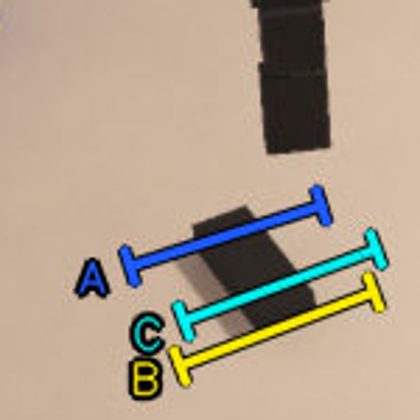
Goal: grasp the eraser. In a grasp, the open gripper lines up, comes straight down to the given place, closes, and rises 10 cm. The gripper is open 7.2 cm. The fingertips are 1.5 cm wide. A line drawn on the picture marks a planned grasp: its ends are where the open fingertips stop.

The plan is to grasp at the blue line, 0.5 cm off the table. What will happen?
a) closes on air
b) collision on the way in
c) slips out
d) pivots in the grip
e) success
e
